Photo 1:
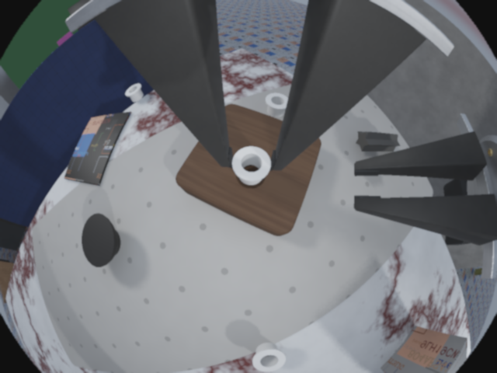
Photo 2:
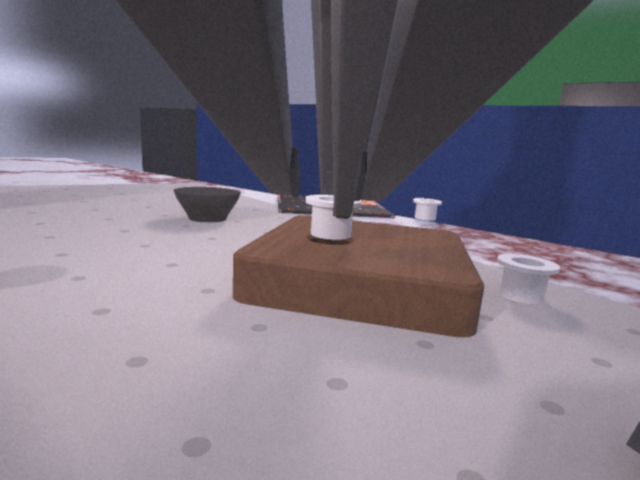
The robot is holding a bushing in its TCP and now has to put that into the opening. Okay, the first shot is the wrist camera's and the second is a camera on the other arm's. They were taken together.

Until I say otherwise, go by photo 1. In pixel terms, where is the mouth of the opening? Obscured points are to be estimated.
(250, 174)
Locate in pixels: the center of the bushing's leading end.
(250, 173)
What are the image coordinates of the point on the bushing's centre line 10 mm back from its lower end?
(251, 167)
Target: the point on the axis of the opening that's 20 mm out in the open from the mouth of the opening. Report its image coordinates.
(251, 162)
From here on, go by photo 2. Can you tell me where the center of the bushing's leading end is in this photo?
(330, 234)
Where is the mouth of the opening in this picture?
(330, 238)
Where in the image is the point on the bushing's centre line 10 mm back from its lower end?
(332, 213)
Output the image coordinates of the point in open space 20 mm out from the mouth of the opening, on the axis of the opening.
(333, 196)
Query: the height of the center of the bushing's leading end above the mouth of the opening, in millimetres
2.1 mm
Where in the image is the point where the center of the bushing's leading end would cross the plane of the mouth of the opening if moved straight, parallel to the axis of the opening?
(330, 238)
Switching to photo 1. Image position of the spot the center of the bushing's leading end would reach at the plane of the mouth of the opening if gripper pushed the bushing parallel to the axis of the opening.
(250, 174)
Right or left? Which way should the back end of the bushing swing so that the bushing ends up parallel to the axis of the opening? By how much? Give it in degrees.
left, 0.1 degrees
